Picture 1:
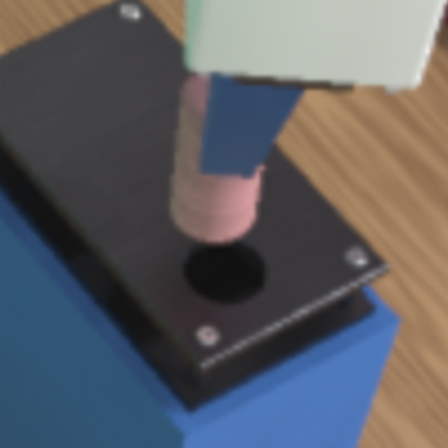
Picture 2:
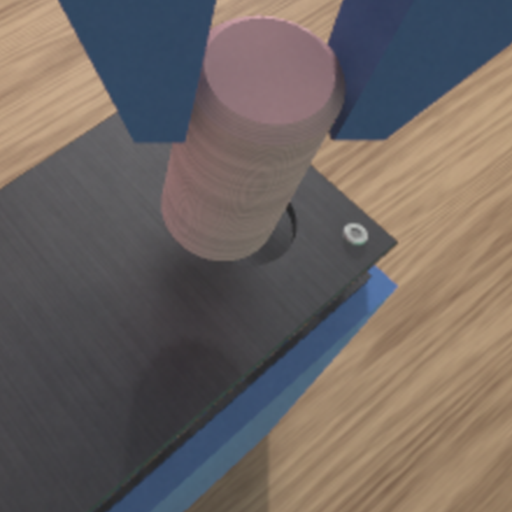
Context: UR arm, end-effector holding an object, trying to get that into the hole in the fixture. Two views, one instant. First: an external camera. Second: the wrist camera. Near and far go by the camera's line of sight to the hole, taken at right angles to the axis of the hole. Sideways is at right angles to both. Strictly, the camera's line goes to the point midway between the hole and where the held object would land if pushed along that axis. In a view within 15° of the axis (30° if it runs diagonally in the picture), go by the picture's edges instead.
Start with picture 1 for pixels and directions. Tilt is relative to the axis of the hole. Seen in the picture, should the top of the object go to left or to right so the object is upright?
right

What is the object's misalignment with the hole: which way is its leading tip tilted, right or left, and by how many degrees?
Right, 4 degrees

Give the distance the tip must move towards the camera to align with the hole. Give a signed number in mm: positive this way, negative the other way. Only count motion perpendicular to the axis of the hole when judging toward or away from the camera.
+6.0

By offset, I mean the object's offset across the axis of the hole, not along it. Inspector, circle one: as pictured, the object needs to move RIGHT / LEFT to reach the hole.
Right
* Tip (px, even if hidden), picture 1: (212, 213)
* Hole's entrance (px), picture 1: (224, 270)
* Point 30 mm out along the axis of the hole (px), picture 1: (246, 186)
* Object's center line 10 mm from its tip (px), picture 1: (215, 185)
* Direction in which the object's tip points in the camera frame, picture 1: [0.07, 0.57, 0.82]
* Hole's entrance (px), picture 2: (243, 217)
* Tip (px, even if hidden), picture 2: (216, 211)
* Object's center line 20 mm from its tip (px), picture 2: (237, 154)
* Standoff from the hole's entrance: 11.2 mm
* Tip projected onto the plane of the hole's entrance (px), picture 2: (207, 240)
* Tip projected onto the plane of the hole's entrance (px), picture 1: (204, 243)
